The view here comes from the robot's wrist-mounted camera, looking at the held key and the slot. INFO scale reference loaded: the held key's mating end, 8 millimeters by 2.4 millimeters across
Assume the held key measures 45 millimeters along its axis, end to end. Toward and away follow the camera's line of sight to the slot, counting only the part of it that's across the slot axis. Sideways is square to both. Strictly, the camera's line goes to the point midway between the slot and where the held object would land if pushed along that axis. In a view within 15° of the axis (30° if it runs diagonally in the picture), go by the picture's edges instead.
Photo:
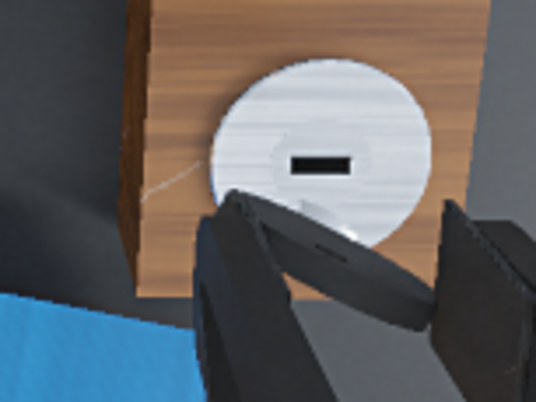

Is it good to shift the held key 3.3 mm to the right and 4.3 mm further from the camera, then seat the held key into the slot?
Not yet. Swing the held key's back end 3 deg to the right and 20 deg further from the camera, pivoting on its tip. Turn it 24 deg anticlockwise, as seen from its back end. Then make that move, and slide it straight in.
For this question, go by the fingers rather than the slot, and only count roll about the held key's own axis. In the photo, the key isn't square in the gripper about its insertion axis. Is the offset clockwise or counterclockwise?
Clockwise
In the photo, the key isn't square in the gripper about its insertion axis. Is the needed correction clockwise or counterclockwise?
Counterclockwise
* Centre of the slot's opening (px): (320, 164)
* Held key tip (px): (324, 218)
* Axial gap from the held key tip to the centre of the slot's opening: 23.7 mm
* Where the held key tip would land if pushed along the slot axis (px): (285, 152)
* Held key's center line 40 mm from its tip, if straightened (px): (414, 371)
